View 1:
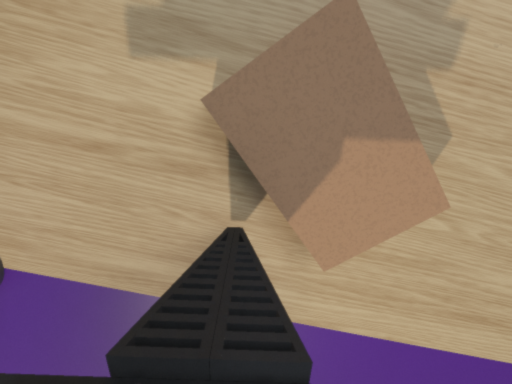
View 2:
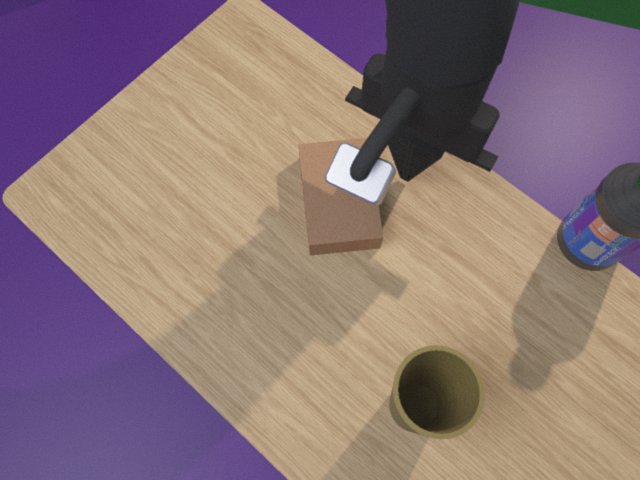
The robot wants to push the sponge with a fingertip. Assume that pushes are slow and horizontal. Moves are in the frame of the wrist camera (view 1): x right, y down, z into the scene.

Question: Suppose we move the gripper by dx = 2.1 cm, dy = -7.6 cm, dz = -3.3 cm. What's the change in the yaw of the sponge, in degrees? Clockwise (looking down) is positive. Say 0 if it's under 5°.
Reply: 32

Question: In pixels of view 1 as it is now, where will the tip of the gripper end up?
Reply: [274, 73]

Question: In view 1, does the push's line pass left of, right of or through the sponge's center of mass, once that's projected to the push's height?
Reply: Left of it

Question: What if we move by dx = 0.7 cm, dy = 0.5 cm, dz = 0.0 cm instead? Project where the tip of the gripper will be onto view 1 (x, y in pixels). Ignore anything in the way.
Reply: [247, 239]

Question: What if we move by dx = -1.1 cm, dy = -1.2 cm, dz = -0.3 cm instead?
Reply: [214, 210]

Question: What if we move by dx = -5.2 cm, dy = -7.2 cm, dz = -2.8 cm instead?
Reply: [121, 86]

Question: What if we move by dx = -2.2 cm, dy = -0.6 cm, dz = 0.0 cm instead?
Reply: [197, 220]
